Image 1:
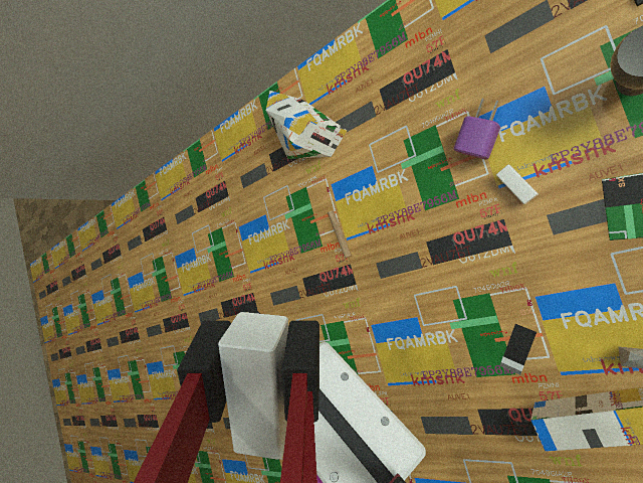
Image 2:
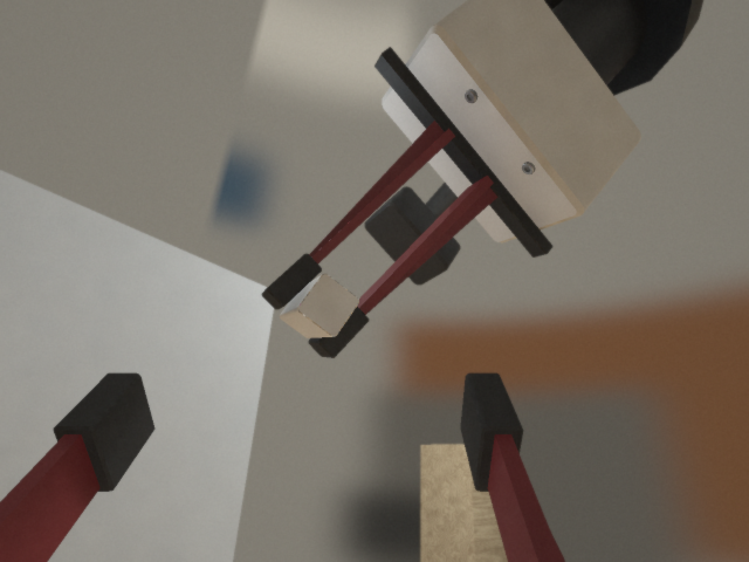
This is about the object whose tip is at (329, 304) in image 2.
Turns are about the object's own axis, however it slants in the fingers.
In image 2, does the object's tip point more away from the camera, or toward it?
toward

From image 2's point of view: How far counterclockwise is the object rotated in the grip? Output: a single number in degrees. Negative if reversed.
+9

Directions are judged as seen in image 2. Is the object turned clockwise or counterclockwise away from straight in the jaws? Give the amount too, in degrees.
9° counterclockwise
